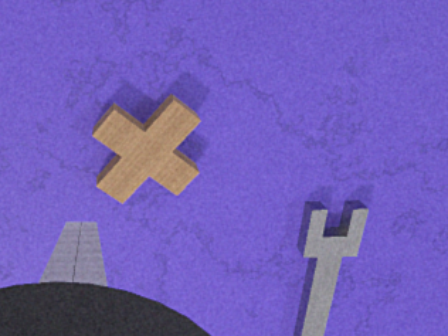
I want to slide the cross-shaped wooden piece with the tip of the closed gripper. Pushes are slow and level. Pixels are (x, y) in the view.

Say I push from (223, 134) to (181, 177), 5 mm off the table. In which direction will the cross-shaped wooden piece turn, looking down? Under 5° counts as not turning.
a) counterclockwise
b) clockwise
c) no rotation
b
